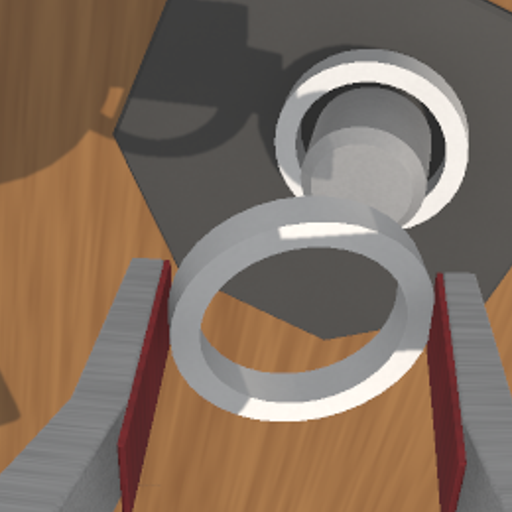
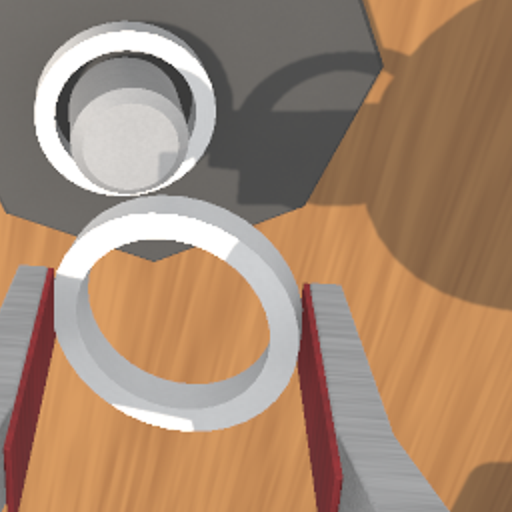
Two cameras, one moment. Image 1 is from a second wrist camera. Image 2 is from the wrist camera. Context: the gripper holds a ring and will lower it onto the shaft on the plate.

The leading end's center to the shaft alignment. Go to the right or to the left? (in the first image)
right
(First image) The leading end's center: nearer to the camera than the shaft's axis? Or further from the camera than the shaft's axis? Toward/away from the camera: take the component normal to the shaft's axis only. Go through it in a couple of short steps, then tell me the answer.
The first image: leading end at (298, 301), shaft at (361, 189)
The second image: leading end at (178, 303), shaft at (130, 147)
Let g be the gap along the axis, d the offset away from the first image's camera, and s the offset to the right in the first image
s ≈ -4.6 mm
In the first image it looks 15.6 mm out along the axis: 0.53 g + 0.85 d + 0.02 s = 15.6
In the second image it looks 22.1 mm out along the axis: 0.45 g - 0.85 d - 0.28 s = 22.1
Solving: g = 37.2 mm, d = -4.8 mm
Answer: nearer
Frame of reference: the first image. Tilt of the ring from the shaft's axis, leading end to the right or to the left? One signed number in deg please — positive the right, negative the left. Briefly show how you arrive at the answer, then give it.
Leading end at (298, 301)
10 mm back along its center line: (310, 354)
If it were straight, that would be at (282, 351)
The difference has a component of 27.5 px to the right
At about 8.37 px/mm, that's 27.5 / 8.37 = 3.3 mm
Its back end leans asin(3.3 / 10) = 19° that way, so its leading end points to the left
Answer: -19
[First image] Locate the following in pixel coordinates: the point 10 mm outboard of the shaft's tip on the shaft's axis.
(353, 223)
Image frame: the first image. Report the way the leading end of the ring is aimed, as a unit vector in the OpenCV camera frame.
[-0.06, -0.47, 0.88]
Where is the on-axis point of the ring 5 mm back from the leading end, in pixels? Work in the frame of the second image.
(170, 324)
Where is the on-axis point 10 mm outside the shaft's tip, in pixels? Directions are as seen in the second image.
(135, 175)
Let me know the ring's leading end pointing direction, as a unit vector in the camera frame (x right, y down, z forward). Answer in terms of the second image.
[0.32, -0.35, 0.88]
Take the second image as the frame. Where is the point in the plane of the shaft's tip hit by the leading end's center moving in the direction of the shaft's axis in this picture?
(152, 175)
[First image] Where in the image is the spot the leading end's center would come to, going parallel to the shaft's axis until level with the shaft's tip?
(339, 157)
